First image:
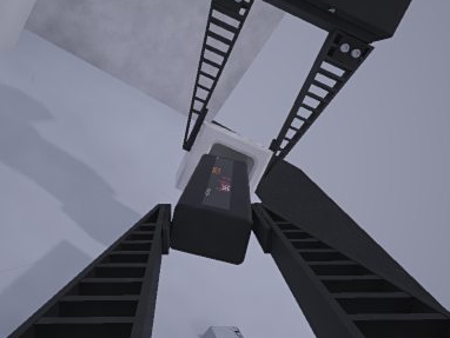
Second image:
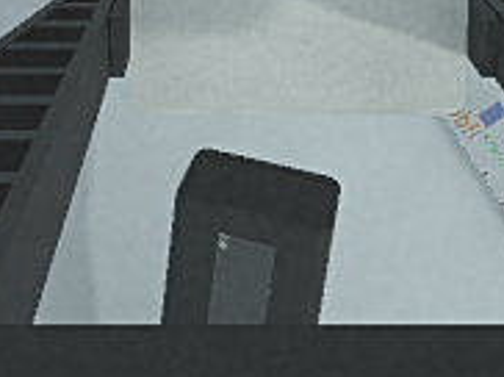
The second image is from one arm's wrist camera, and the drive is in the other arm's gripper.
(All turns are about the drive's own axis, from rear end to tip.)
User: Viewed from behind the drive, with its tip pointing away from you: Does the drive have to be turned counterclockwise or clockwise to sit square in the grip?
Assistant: Counterclockwise
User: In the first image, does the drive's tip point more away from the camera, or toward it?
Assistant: Away
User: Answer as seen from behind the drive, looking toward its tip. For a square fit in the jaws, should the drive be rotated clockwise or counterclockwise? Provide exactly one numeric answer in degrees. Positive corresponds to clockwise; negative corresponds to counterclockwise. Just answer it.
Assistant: -11
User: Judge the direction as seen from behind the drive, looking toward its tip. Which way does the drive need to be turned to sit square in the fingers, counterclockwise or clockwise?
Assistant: Counterclockwise
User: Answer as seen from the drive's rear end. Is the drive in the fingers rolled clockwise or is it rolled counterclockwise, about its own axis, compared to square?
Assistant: Clockwise
